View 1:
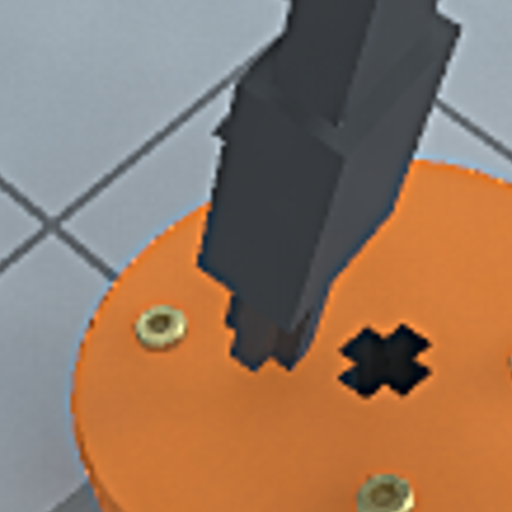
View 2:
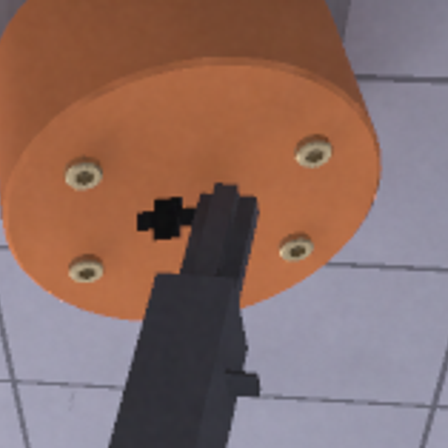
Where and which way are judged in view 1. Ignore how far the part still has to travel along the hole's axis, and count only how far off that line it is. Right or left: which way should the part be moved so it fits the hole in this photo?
right
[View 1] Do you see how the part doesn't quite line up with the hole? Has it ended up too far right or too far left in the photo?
It's ended up too far left.
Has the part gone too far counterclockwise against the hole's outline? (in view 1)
Yes
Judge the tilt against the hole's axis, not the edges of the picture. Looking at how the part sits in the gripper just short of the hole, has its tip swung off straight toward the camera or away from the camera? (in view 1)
Its tip has swung 15.7° away from the camera.
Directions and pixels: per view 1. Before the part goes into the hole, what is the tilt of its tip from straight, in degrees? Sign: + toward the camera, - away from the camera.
-15.7°
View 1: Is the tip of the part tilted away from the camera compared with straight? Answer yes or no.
yes
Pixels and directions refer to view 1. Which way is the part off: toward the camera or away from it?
Away from the camera, 2.0 mm.
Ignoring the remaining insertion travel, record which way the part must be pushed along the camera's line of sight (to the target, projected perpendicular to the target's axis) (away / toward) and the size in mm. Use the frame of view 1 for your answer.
Toward, 2.0 mm
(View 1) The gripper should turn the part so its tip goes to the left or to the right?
So the tip goes to the right.
